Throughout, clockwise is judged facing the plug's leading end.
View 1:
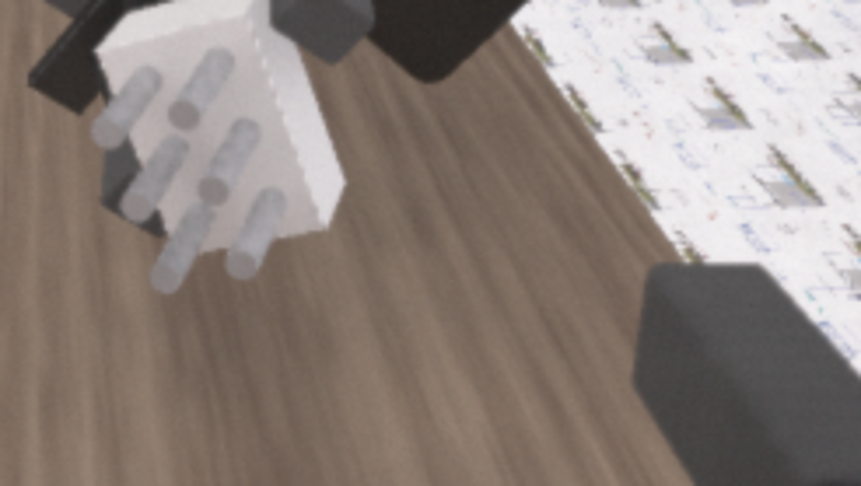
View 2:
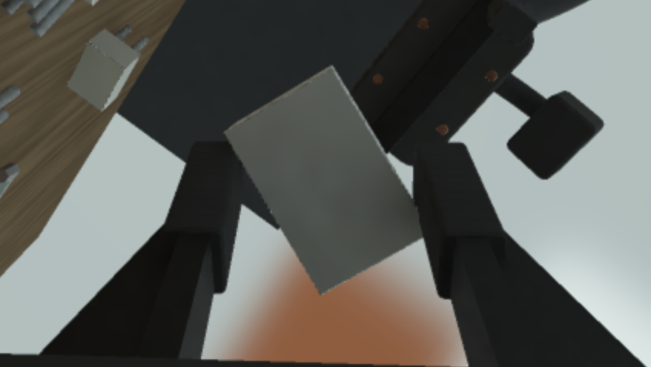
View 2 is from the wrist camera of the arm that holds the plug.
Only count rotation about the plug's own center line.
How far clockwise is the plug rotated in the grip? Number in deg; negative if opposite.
30.8
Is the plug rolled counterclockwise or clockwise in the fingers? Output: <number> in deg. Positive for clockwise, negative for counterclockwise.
30.8
